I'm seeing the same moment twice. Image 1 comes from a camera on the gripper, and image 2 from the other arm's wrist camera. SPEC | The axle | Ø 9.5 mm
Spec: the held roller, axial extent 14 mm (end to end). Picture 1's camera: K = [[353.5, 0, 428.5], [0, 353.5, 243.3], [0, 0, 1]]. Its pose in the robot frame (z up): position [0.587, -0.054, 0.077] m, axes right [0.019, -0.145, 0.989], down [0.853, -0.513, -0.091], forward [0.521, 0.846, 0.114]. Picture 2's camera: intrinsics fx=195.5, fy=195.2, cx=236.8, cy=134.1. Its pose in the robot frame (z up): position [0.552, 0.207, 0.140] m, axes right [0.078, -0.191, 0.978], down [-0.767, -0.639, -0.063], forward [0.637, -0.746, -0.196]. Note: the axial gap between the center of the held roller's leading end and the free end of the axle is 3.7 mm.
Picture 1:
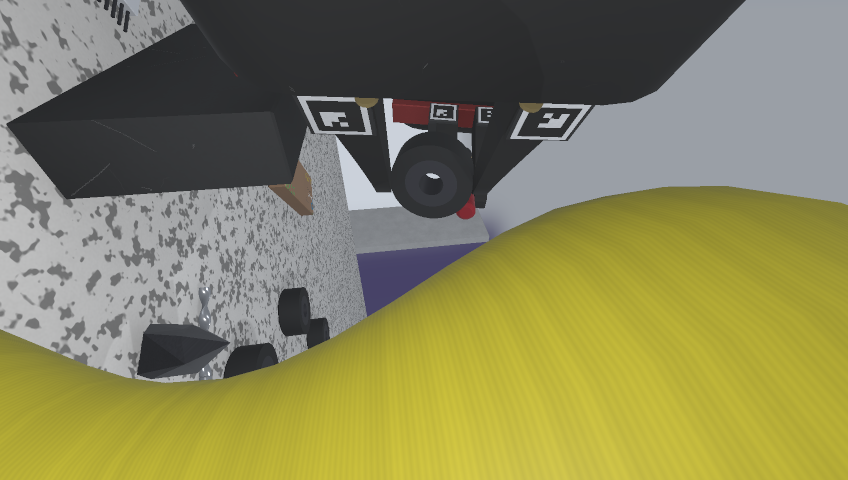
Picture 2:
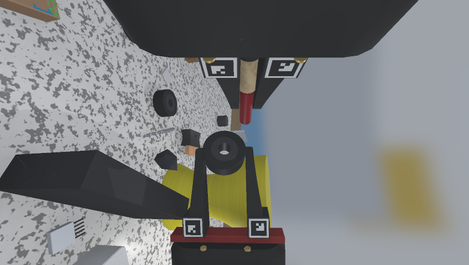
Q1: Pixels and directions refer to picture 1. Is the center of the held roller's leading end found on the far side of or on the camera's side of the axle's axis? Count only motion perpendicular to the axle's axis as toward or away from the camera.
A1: Camera's side

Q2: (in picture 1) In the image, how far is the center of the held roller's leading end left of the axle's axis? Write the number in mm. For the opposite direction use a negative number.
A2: 14

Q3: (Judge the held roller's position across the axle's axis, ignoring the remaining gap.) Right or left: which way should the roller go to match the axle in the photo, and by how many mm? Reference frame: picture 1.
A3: Right, 14 mm

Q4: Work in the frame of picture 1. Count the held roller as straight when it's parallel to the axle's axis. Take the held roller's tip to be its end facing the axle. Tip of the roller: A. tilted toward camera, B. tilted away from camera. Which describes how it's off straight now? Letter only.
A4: A

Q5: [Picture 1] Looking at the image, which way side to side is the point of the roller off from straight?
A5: Right

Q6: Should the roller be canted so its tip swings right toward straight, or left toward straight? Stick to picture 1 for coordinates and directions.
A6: Left

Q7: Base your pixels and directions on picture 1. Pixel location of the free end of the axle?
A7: (465, 213)

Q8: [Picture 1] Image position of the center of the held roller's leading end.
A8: (434, 168)

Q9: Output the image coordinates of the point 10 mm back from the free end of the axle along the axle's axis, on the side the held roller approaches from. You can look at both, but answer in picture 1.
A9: (466, 224)

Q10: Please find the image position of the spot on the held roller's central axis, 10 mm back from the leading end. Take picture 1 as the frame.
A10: (432, 179)

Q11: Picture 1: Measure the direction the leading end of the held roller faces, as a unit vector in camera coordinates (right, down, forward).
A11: [0.12, -0.64, 0.76]

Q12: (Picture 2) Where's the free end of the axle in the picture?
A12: (245, 121)

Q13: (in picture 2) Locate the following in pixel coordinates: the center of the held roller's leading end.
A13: (224, 148)

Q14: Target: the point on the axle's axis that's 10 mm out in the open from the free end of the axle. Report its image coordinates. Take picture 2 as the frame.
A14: (244, 128)

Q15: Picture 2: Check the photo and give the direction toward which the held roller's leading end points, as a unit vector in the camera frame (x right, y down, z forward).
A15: [0.07, -0.51, -0.86]

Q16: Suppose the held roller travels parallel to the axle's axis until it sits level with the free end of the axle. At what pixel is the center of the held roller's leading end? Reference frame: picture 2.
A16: (224, 146)

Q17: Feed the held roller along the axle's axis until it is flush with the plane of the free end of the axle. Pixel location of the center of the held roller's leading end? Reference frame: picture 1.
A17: (435, 164)
